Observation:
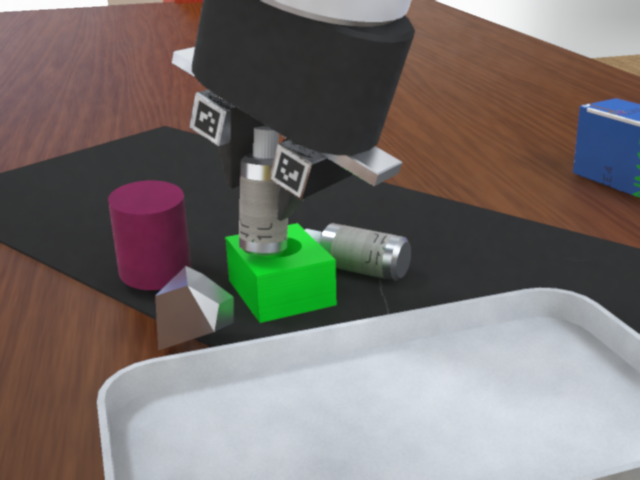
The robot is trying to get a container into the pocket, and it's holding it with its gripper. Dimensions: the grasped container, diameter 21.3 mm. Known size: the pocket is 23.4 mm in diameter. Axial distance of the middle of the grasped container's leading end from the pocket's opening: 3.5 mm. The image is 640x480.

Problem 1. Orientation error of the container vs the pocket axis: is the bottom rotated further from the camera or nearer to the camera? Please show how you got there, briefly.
If it were straight, the container would be seen about 65° from end-on
It's seen about 73° from end-on
Its tail end leans 73 - 65 = 8° further from the camera, so its bottom points nearer to the camera
Answer: nearer
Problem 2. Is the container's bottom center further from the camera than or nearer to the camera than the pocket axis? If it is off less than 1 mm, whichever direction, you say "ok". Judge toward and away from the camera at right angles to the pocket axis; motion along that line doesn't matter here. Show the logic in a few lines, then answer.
Bottom at [262, 250], pocket at [276, 246]
Gap along the axis ≈ 3.5 mm
Pushed straight in, it lands at [263, 257]
Its miss has a component of 9.6 px nearer to the camera
Scale that way ≈ 0.93 px/mm
Offset = 9.6 / 0.93 = 10.3 mm
Answer: nearer
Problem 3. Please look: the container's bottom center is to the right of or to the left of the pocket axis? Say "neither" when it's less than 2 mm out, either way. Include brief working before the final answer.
Bottom at [262, 250], pocket at [276, 246]
Gap along the axis ≈ 3.5 mm
Pushed straight in, it lands at [263, 257]
Its miss has a component of 14.1 px to the left
Scale that way ≈ 2.21 px/mm
Offset = 14.1 / 2.21 = 6.4 mm
Answer: left
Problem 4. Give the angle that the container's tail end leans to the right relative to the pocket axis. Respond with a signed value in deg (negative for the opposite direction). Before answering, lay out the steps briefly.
Bottom at [262, 250]
50 mm back along its center line: [266, 138]
If it were straight, that would be at [255, 142]
The difference has a component of 10.7 px to the right
At about 2.37 px/mm, that's 10.7 / 2.37 = 4.5 mm
Its tail end leans asin(4.5 / 50) = 5° that way, so its bottom points to the left
Answer: 5
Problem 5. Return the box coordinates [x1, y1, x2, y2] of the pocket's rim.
[251, 236, 302, 257]
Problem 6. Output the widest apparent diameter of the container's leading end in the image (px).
39 px
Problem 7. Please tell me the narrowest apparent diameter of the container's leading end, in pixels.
11 px
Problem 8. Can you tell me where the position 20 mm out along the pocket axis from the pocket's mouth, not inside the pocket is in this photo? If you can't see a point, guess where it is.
[274, 206]
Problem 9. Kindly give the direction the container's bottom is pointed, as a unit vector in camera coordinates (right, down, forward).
[-0.05, 0.96, 0.27]
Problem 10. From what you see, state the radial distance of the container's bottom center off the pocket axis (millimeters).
12.1 mm
